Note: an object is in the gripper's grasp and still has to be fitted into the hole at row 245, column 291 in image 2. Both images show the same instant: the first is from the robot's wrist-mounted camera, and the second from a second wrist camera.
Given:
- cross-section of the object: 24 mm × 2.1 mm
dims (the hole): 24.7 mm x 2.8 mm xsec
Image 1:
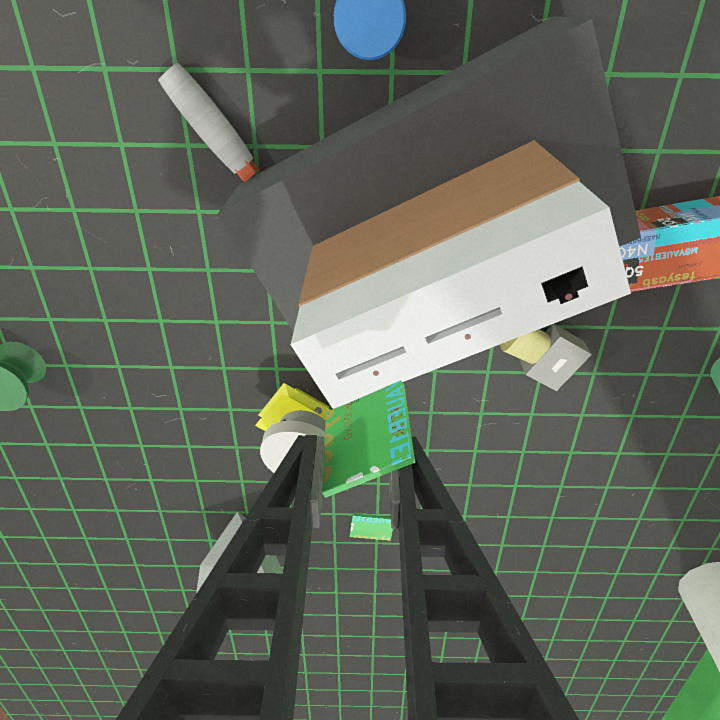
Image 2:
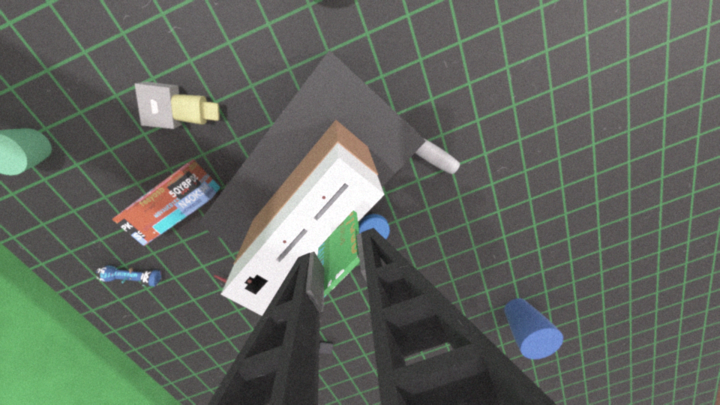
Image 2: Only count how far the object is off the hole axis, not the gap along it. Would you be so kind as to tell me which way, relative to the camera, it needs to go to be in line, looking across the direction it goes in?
Away from the camera
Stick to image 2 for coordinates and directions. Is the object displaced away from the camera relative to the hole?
No
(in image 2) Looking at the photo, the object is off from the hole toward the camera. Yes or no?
Yes
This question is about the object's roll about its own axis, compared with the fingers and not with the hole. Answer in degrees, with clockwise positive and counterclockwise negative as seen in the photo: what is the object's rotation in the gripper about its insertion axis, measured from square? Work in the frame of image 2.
-28°
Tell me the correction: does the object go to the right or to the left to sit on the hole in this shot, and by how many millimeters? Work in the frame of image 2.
To the left, 20 millimeters
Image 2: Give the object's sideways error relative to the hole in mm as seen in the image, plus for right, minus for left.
+20 mm
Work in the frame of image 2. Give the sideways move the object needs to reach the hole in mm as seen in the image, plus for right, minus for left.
-20 mm
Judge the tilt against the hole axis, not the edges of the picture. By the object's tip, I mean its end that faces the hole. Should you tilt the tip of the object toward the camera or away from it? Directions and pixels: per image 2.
away
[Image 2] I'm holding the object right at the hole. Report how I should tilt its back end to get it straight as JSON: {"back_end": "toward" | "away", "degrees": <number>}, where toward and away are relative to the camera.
{"back_end": "toward", "degrees": 2}
